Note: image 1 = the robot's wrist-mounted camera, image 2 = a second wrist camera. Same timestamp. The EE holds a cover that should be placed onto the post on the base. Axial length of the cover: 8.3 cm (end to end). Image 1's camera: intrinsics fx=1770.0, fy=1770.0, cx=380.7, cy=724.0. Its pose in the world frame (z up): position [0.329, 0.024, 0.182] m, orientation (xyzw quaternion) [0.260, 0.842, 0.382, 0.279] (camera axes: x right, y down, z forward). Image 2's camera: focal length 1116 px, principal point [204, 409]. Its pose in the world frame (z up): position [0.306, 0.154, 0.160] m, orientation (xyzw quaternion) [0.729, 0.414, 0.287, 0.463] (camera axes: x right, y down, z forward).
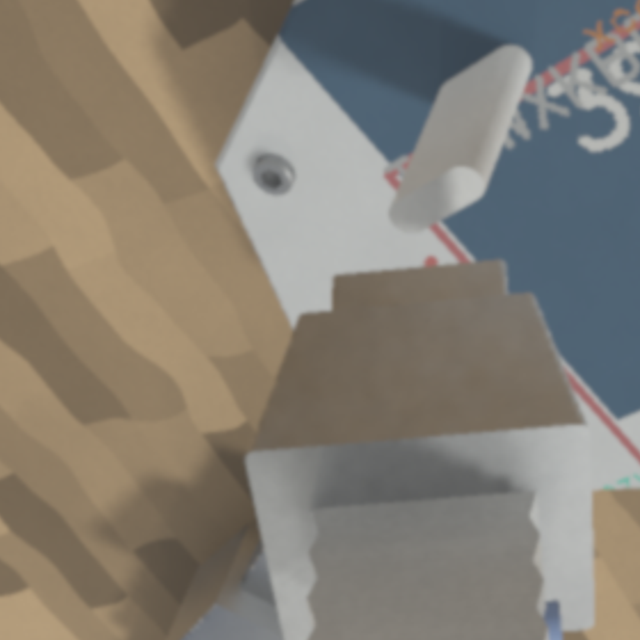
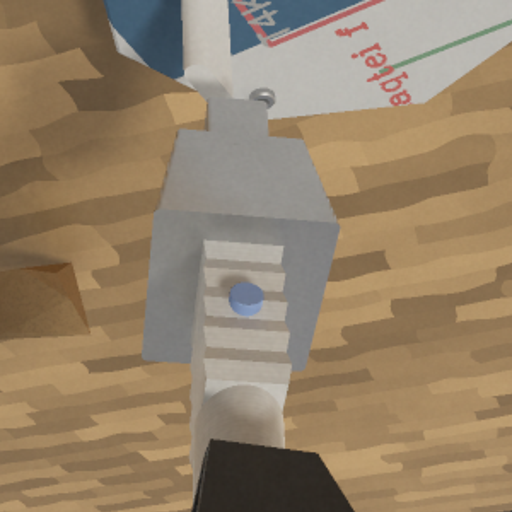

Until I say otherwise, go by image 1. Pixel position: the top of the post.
[435, 200]
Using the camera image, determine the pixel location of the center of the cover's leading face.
[422, 303]
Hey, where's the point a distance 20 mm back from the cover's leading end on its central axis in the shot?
[425, 435]
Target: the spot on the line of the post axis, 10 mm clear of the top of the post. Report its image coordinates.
[410, 264]
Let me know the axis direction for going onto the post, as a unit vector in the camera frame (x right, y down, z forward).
[0.27, -0.79, 0.55]
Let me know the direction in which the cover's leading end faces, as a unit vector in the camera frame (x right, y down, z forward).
[0.00, -0.76, 0.65]
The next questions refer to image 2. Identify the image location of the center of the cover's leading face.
[231, 144]
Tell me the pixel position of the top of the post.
[209, 87]
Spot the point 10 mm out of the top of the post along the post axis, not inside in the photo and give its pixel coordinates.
[211, 137]
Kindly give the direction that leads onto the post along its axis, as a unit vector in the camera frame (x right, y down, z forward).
[-0.03, -0.91, 0.41]
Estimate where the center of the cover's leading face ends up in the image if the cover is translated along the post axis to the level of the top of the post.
[227, 81]
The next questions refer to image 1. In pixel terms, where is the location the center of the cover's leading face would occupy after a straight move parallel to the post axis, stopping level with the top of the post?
[453, 225]
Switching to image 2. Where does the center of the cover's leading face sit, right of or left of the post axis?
right
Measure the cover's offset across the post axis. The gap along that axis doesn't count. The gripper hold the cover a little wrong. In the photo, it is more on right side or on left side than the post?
Right side
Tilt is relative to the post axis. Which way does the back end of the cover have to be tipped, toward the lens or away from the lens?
Away from the lens
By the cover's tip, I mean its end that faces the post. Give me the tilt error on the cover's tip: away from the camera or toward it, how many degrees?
Away from the camera, 17°
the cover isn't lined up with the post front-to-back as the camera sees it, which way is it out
forward, toward the camera
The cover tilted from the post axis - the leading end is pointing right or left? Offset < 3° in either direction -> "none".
none
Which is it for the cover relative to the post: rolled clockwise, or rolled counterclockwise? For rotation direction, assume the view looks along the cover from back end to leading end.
clockwise
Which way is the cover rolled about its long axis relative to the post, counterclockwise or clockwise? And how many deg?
36° clockwise
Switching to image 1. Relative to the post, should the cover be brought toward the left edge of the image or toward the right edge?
It should be brought toward the left edge.
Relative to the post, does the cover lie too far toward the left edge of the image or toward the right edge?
It lies too far toward the right edge.
